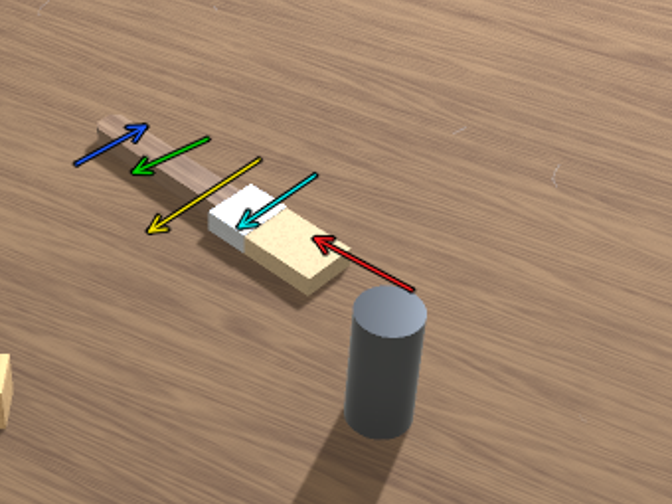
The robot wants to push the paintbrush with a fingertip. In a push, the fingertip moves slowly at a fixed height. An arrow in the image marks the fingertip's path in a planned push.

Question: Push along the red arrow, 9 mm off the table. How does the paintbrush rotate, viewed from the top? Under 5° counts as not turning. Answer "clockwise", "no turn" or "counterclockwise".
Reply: no turn
